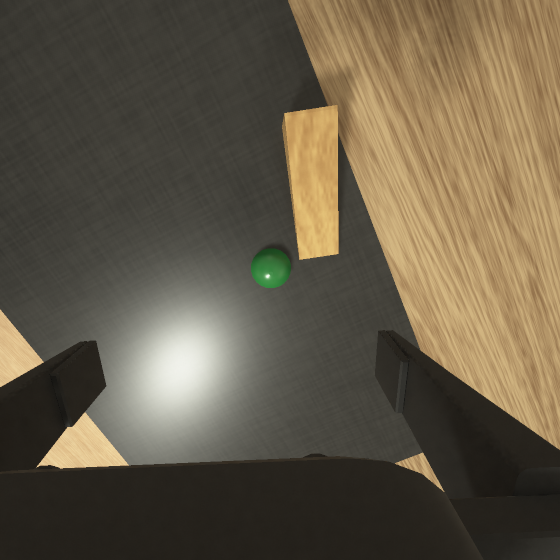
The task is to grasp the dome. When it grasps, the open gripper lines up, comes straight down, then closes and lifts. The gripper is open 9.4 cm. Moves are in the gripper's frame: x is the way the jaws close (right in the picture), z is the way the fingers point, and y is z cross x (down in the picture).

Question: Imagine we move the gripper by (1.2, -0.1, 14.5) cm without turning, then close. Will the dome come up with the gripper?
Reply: No

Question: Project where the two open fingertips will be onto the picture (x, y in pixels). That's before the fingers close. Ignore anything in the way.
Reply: (213, 260) and (330, 257)
